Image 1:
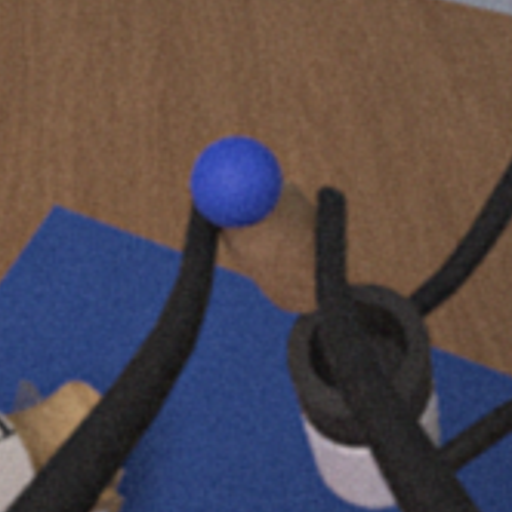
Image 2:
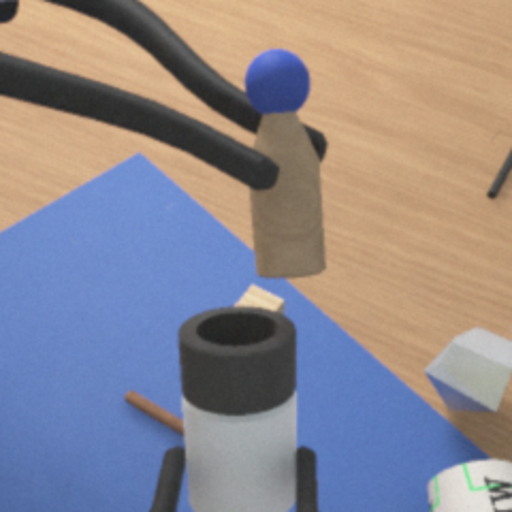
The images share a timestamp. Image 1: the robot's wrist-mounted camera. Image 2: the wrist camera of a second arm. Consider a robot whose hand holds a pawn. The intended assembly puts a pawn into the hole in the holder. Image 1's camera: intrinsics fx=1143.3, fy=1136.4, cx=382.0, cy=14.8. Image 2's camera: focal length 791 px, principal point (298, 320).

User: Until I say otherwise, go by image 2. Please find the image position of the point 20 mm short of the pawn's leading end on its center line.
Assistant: (283, 168)

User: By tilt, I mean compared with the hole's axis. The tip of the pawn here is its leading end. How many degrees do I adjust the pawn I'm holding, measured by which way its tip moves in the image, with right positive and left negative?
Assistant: -3°

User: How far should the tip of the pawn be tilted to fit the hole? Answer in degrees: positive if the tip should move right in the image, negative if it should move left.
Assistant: -3°

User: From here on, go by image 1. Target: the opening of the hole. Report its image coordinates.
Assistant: (357, 346)

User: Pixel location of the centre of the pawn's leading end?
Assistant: (303, 271)

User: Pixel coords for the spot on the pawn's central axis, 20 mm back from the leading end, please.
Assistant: (268, 225)

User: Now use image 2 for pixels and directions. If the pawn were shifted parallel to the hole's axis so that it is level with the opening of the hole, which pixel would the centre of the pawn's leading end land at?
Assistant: (291, 324)

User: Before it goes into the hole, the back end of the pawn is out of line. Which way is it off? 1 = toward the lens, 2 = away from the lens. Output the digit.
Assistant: 2

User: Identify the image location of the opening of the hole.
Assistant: (237, 328)

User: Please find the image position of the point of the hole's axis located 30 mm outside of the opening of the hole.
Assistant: (232, 179)

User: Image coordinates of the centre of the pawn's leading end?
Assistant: (291, 272)

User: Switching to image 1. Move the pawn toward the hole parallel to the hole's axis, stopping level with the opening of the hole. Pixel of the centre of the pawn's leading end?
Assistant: (312, 305)

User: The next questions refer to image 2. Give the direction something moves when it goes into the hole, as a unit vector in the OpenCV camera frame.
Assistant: [0.00, 0.91, 0.41]

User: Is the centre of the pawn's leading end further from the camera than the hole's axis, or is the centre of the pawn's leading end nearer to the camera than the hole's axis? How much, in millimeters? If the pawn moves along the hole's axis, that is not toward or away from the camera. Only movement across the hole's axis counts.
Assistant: 1.4 mm further

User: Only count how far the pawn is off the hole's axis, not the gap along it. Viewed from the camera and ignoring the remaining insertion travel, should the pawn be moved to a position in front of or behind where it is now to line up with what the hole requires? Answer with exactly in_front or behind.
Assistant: in_front

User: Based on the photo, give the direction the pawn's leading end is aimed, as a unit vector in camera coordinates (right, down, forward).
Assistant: [0.07, 0.97, 0.22]

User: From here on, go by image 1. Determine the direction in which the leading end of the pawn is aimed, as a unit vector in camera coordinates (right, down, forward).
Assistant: [0.20, 0.53, 0.83]

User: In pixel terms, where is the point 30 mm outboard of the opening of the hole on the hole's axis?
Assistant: (338, 250)

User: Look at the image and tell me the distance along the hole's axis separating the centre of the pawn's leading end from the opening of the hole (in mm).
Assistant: 11.0

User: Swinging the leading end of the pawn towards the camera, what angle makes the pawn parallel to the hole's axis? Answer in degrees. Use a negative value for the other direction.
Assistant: 8

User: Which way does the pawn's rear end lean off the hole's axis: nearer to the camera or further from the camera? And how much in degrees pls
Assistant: 8° nearer
